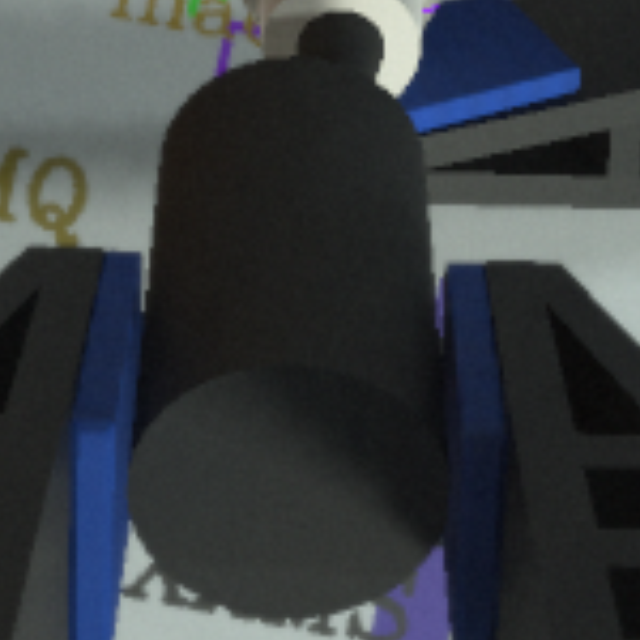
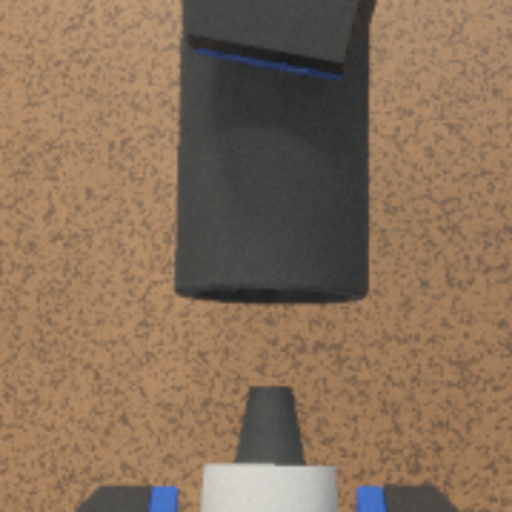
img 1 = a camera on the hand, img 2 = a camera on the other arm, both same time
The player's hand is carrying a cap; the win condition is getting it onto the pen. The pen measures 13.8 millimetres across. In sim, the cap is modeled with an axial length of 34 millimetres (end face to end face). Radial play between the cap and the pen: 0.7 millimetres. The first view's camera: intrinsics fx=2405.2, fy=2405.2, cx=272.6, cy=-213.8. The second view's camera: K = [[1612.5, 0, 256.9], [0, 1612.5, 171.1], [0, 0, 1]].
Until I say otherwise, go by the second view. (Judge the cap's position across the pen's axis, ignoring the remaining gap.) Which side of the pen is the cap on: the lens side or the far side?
the far side
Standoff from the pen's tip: 9 mm
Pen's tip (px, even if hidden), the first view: (340, 99)
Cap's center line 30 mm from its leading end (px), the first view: (289, 449)
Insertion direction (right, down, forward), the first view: [0.03, -0.42, 0.91]
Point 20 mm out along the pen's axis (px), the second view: (273, 180)
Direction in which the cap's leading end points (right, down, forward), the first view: [0.01, -0.42, 0.91]
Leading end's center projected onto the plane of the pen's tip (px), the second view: (269, 388)
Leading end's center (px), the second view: (270, 296)

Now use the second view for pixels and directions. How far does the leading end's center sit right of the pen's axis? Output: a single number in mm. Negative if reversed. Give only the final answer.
0
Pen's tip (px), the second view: (270, 387)

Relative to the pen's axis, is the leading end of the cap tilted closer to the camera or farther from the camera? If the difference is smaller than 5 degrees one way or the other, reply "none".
none

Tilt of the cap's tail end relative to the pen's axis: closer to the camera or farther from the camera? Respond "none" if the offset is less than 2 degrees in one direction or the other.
none
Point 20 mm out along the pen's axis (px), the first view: (340, 260)
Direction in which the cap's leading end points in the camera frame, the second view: [-0.02, 0.99, -0.17]
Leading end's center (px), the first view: (292, 168)
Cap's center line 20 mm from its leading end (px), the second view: (274, 98)
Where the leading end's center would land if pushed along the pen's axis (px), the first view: (294, 100)
